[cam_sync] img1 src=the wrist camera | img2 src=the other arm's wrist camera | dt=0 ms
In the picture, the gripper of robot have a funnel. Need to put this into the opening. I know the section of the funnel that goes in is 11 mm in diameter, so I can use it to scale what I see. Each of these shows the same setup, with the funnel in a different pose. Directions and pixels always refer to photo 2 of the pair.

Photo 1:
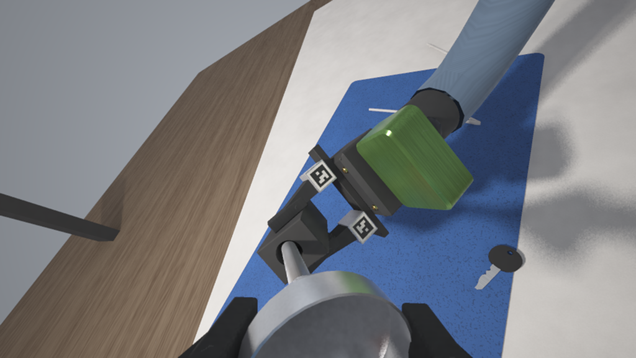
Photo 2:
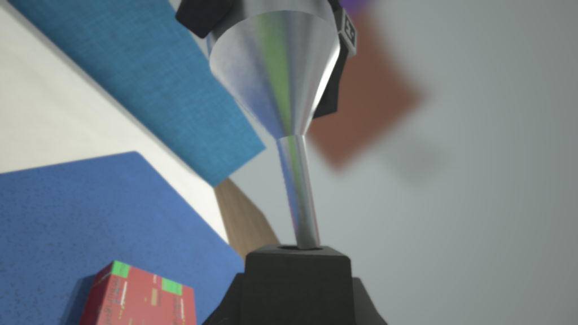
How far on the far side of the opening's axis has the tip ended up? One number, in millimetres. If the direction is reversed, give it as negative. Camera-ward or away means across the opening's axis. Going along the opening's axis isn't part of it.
-2.5
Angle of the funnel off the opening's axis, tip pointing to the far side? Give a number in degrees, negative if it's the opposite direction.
14.3
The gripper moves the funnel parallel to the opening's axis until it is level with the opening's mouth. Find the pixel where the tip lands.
(309, 248)

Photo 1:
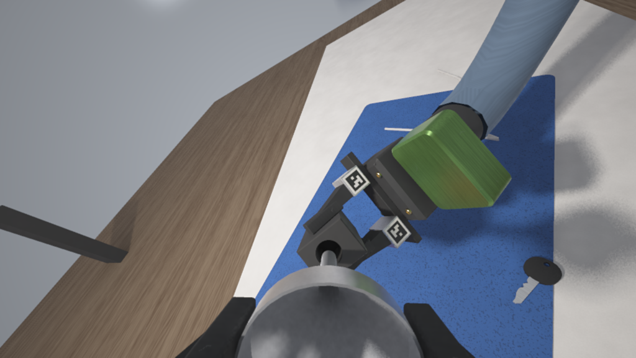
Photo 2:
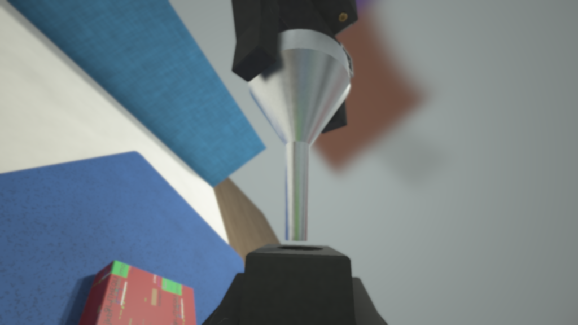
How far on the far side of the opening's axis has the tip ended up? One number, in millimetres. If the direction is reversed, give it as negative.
1.1
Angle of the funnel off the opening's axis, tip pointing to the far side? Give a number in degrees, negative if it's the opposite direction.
-0.1
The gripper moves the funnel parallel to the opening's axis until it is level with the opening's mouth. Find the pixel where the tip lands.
(296, 247)

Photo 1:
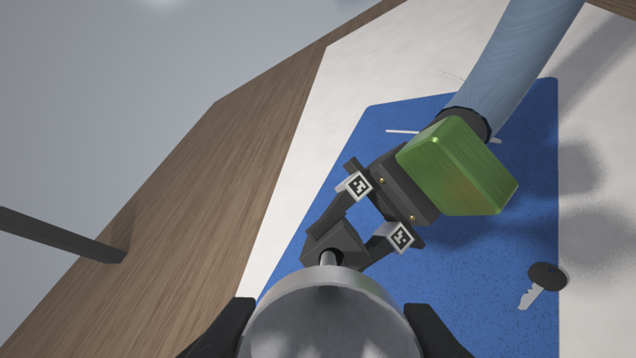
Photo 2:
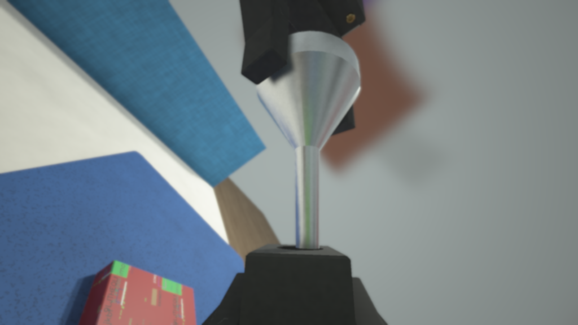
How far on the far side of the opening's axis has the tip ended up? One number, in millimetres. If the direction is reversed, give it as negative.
0.6
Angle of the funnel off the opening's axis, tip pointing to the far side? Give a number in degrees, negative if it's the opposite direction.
0.2
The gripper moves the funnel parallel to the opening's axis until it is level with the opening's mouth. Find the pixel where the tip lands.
(307, 248)
